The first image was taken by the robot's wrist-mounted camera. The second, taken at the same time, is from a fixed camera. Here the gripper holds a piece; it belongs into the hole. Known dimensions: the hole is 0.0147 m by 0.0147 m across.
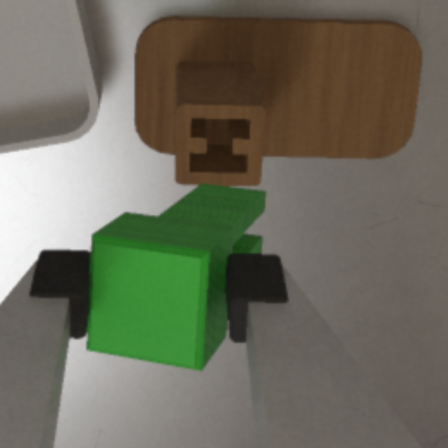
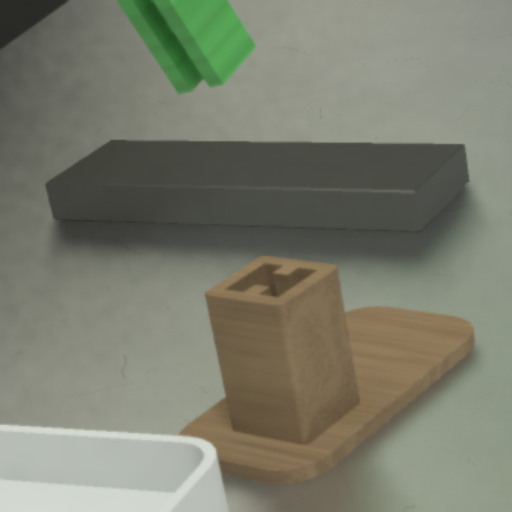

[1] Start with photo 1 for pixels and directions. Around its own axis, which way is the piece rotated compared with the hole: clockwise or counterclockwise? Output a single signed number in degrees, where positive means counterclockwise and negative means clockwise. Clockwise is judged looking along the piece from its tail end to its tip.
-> 0
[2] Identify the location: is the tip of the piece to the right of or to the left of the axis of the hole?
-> right
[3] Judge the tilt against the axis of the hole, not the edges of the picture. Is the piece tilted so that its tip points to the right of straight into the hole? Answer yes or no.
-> yes
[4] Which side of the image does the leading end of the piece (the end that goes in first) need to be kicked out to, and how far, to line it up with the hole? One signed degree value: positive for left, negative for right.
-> 15°
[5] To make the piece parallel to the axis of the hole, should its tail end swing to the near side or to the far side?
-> far side
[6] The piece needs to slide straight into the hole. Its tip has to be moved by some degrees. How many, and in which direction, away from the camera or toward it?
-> 16 degrees, toward the camera.
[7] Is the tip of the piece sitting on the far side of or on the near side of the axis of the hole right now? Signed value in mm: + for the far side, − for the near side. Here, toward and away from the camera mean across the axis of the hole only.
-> -4
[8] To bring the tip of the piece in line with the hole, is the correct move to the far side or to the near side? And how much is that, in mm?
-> 4 mm to the far side
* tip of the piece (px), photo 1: (231, 219)
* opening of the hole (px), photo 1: (219, 146)
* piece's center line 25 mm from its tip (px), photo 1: (199, 250)
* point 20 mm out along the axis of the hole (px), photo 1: (223, 180)
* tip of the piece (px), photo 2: (217, 70)
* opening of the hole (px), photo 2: (271, 279)
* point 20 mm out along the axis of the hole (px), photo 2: (255, 194)
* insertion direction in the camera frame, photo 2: [0.13, 0.89, 0.44]
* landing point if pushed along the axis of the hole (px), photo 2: (257, 277)
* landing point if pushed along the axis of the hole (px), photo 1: (221, 131)
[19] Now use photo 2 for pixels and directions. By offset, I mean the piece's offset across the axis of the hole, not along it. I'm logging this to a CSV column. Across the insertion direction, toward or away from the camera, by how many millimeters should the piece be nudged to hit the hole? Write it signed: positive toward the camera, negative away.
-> 3
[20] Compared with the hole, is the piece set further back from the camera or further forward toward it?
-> Further back
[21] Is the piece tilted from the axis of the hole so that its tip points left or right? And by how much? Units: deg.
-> 21° right
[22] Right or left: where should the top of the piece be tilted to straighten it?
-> right
